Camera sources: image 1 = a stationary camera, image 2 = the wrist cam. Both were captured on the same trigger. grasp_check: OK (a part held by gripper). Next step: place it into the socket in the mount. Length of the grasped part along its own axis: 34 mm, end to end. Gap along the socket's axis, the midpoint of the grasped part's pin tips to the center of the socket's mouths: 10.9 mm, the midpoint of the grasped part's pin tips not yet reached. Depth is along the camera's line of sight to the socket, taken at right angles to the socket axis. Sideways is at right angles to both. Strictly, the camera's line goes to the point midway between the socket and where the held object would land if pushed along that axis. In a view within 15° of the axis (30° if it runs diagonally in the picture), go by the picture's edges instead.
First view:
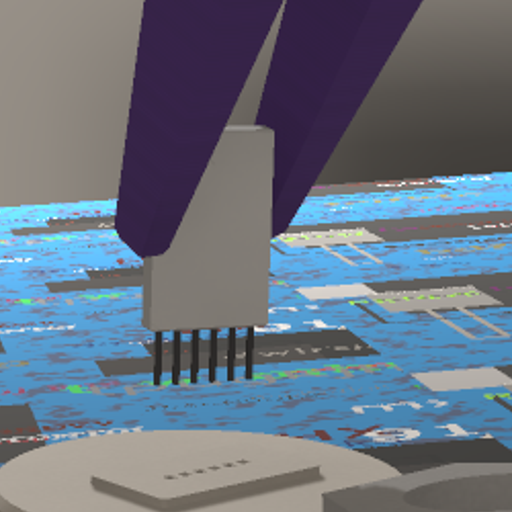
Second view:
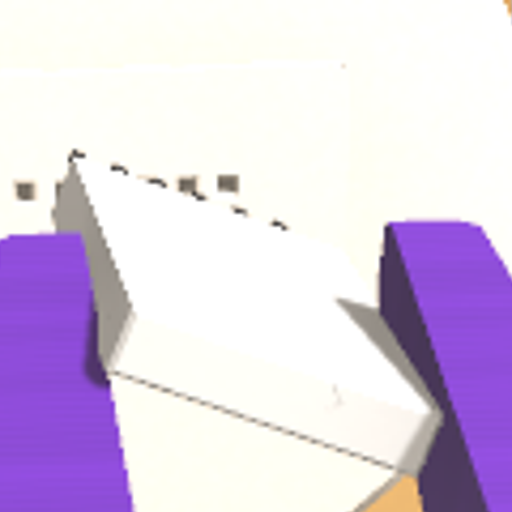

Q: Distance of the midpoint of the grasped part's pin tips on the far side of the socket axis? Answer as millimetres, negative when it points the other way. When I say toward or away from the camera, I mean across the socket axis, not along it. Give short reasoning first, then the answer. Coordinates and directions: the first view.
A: The first view: tip at [203, 382], socket at [206, 469]
The second view: tip at [176, 192], socket at [125, 189]
Let g be the gap along the axis, d the offset away from the first view's camera, and s the offset to the right in the first view
s ≈ -0.8 mm
In the first view it looks 11.4 mm out along the axis: 0.97 g + 0.26 d = 11.4
In the second view it looks 2.7 mm across the axis (right is positive): 0.9 d + 0.43 s = 2.7
Solving: g = 10.8 mm, d = 3.4 mm
So: 3.4
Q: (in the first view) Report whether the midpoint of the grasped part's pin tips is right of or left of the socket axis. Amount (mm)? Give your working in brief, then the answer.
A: Tip at [203, 382], socket at [206, 469]
Gap along the axis ≈ 10.9 mm
Pushed straight in, it lands at [200, 462]
Its miss has a component of 6.2 px left
Scale that way ≈ 7.64 px/mm
Offset = 6.2 / 7.64 = 0.8 mm
So: Left, 0.8 mm
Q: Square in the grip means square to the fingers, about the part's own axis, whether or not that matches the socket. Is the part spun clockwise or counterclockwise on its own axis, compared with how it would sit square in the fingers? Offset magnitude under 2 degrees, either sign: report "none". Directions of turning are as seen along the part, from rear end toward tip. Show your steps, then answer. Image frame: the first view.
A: Across its tip, its midline runs from [154, 385] to [251, 379]
Square in the fingers, that would run from [164, 389] to [241, 375]
So it's rolled about 22° clockwise
So: Clockwise
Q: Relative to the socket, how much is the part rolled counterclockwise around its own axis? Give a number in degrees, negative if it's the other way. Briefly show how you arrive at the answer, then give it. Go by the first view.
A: Across its tip, its midline runs from [154, 385] to [251, 379]
Matched to the socket, that would run from [164, 389] to [241, 375]
So it's rolled about 22° clockwise
So: -22
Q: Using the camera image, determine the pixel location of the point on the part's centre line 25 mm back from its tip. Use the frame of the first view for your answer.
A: [209, 195]
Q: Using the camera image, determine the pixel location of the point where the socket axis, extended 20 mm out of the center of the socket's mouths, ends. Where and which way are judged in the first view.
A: [211, 320]
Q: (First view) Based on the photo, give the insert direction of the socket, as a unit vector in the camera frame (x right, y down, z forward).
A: [-0.04, 0.99, 0.16]
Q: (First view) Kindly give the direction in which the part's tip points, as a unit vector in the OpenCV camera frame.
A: [-0.04, 0.99, 0.16]
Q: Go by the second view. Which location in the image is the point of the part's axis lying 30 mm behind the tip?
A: [264, 368]
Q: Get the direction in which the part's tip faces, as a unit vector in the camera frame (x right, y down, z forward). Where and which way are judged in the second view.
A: [-0.03, -0.28, 0.96]
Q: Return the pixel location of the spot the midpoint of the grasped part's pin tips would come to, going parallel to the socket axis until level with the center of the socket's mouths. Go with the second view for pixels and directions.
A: [151, 142]
